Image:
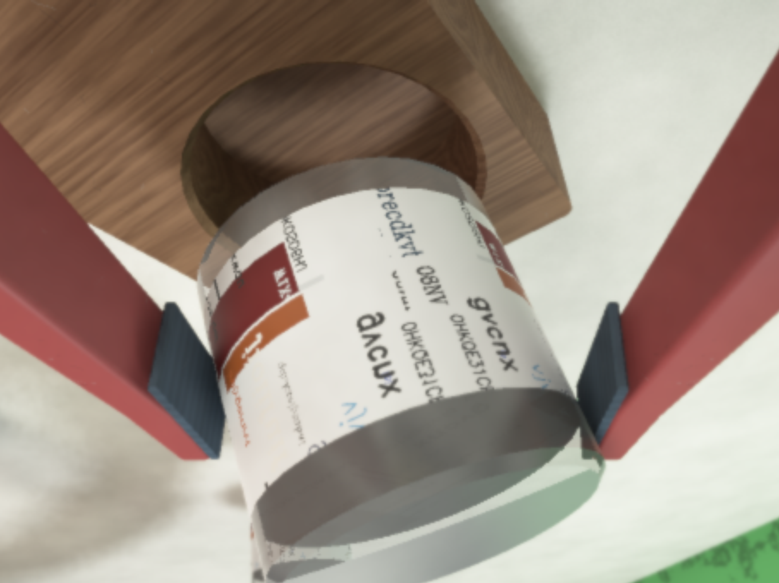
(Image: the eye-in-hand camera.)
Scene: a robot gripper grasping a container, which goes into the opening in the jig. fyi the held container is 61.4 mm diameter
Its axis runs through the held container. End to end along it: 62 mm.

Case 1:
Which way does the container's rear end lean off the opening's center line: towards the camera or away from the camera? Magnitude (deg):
1° towards
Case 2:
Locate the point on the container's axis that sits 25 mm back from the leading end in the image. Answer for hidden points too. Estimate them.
(383, 365)
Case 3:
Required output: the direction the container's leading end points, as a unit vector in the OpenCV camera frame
[-0.33, -0.86, 0.40]
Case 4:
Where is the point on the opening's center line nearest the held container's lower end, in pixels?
(348, 282)
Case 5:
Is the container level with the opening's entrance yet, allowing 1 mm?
No
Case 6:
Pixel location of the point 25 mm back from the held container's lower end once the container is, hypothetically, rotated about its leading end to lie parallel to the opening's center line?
(357, 371)
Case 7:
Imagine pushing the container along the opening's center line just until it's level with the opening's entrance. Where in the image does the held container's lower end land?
(339, 175)
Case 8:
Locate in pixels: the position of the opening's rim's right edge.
(477, 186)
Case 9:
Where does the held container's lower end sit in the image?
(348, 266)
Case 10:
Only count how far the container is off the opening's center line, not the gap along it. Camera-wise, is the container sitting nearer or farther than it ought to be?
nearer
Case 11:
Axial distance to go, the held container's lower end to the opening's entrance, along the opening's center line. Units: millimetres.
25.4 mm
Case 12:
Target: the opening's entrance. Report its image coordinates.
(340, 192)
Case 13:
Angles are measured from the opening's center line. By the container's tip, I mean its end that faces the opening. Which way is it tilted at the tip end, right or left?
left
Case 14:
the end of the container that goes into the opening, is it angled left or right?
left
